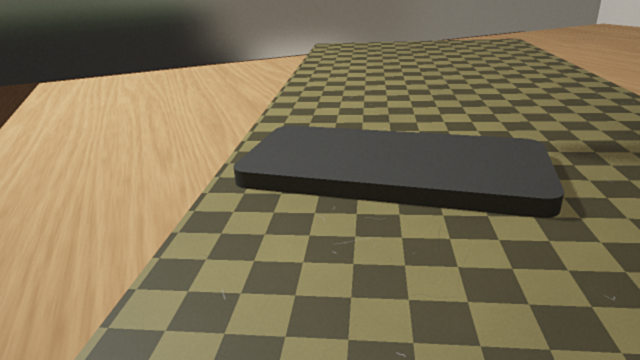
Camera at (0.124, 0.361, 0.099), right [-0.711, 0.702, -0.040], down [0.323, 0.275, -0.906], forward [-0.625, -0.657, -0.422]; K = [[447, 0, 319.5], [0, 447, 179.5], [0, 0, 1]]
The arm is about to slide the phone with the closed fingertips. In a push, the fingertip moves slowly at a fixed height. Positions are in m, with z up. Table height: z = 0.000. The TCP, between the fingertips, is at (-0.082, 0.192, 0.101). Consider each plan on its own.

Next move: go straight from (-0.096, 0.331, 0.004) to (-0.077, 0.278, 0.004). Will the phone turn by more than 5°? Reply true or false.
false

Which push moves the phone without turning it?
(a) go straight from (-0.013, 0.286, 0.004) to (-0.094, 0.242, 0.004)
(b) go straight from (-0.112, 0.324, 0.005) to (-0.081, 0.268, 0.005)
(b)

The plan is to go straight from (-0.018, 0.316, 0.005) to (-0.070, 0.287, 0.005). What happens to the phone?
It slides, and turns counterclockwise by about 15° (seen from above).

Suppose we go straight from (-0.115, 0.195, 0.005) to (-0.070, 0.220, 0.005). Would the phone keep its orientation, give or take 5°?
Yes
